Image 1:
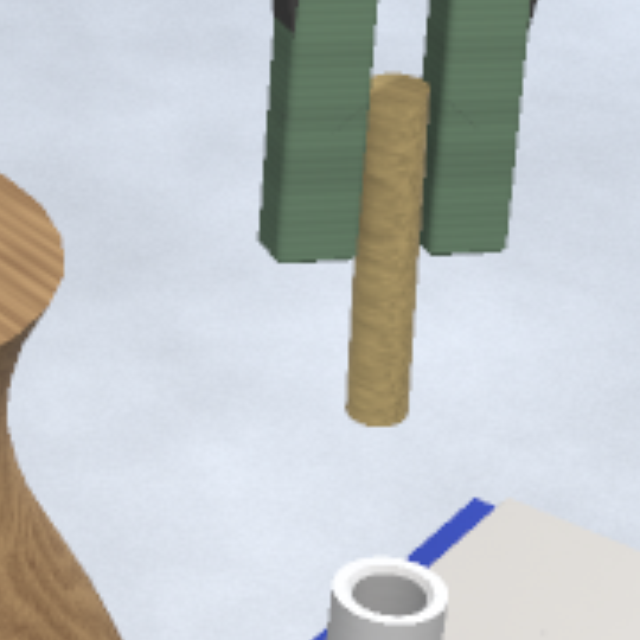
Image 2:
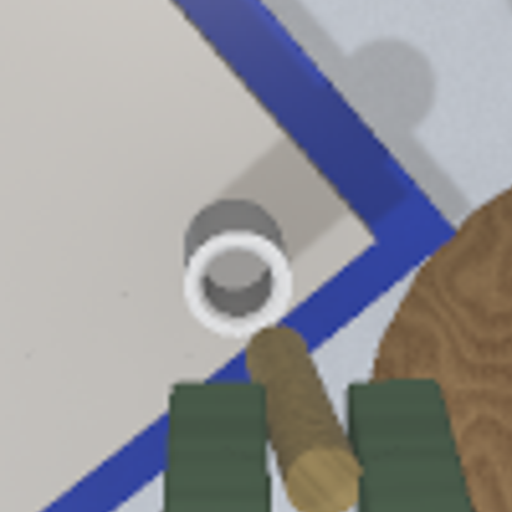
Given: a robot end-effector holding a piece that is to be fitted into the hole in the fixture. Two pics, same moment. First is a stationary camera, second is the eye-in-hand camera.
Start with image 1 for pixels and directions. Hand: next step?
Swing the piece's back end 2.8 deg right, pivoting on its tip. Shift the piece 3.9 mm right. Then guide it straight in.
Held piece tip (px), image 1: [376, 410]
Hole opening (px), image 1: [390, 590]
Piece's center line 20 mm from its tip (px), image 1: [386, 250]
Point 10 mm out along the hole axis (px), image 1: [399, 515]
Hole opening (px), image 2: [238, 284]
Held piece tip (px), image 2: [276, 355]
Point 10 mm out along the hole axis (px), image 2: [241, 306]
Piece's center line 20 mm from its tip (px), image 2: [297, 413]
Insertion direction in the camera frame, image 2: [-0.03, -0.09, 1.00]
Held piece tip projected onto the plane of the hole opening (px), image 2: [266, 300]
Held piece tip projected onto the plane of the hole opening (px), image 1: [356, 582]
